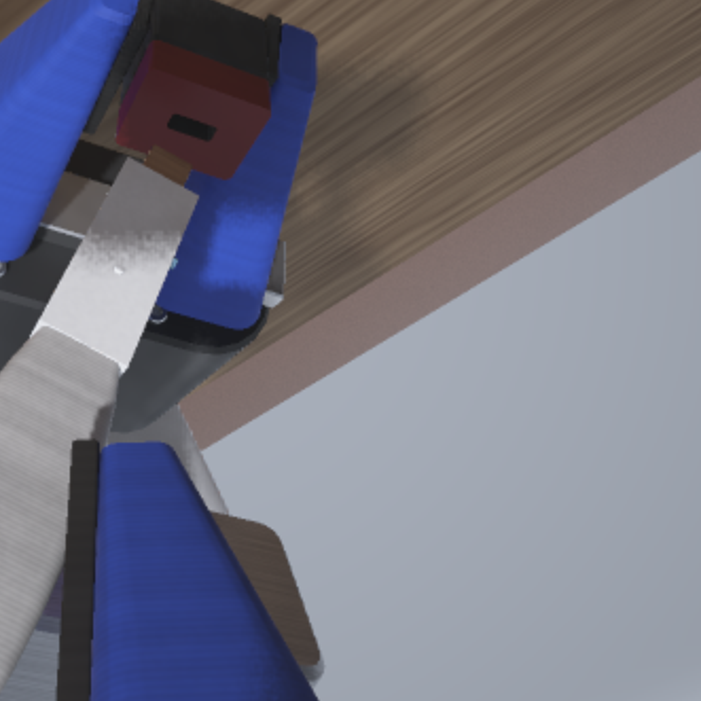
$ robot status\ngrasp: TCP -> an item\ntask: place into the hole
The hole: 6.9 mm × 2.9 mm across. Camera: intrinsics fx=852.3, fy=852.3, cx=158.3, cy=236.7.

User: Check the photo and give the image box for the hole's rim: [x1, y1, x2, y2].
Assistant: [165, 112, 218, 142]
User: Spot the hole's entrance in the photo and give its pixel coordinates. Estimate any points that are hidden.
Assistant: (191, 127)
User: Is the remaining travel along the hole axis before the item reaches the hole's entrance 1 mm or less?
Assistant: No
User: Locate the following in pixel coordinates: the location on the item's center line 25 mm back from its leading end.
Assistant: (109, 287)
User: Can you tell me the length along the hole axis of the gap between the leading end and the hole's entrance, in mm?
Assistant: 8
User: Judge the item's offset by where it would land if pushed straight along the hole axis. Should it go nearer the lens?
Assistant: No
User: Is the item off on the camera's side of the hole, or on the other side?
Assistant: the camera's side
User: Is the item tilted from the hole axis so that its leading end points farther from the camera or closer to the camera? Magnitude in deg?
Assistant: 4.1 degrees farther
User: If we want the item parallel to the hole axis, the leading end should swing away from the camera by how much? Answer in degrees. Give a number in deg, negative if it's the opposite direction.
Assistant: -4.1
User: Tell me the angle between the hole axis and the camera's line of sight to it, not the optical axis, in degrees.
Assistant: 39.6
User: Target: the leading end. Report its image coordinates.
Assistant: (170, 159)
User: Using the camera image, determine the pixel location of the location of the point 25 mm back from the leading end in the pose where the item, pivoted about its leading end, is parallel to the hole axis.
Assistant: (162, 305)
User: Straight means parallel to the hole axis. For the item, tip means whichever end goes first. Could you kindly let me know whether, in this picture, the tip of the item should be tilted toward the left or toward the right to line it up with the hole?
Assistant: The tip should be tilted toward the left.
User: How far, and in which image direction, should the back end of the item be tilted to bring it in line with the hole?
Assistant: 14.4° to the right
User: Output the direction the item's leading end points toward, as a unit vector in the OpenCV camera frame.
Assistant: [0.29, -0.65, 0.70]
